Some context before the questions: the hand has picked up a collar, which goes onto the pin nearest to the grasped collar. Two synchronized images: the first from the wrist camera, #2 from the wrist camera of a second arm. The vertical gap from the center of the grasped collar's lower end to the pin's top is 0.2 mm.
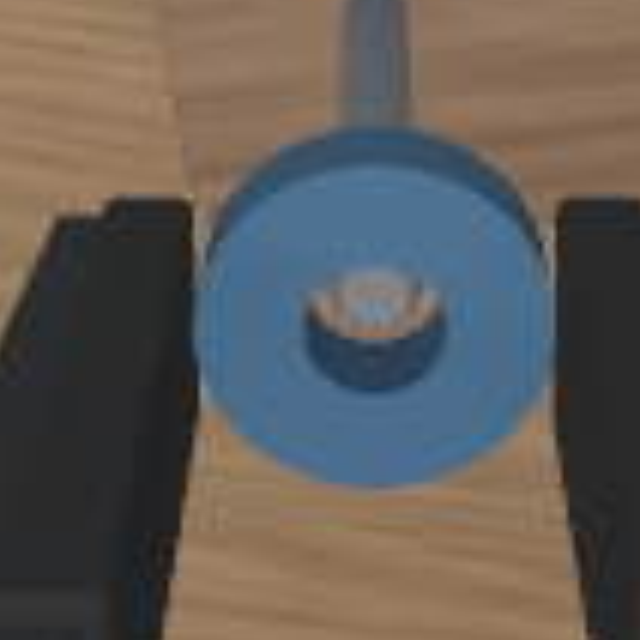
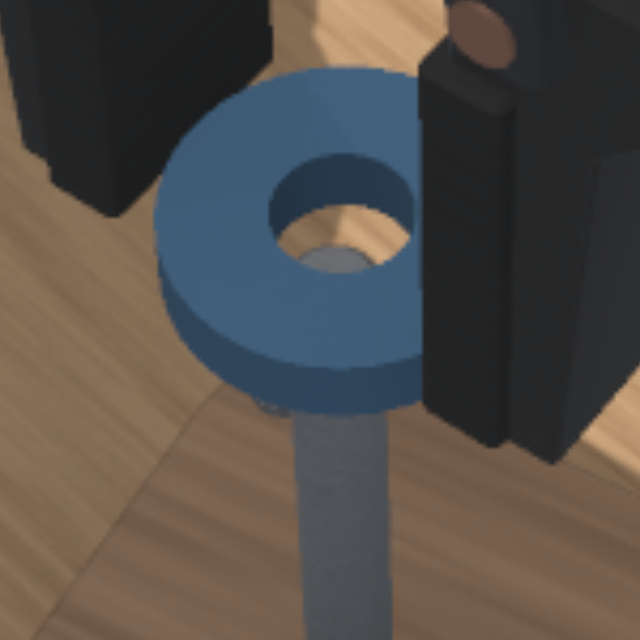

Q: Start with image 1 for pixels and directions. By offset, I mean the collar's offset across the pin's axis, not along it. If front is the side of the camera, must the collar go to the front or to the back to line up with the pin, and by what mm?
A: To the back, 1 mm.

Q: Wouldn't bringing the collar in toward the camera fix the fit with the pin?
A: No

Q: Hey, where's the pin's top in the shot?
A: (375, 296)

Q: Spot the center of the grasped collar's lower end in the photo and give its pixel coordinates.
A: (374, 281)

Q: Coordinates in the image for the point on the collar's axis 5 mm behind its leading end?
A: (375, 324)

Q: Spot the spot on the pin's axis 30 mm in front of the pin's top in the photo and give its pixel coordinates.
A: (376, 633)

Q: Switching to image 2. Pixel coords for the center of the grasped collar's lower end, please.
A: (344, 263)

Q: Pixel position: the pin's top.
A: (333, 278)

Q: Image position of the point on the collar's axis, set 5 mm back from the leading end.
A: (342, 219)

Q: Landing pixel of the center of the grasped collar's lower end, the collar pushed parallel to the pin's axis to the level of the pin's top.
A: (344, 265)

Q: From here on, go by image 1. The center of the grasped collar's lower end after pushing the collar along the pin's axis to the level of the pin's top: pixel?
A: (374, 280)

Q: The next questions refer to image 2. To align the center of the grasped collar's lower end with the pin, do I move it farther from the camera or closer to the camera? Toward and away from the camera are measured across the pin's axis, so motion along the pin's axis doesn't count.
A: closer
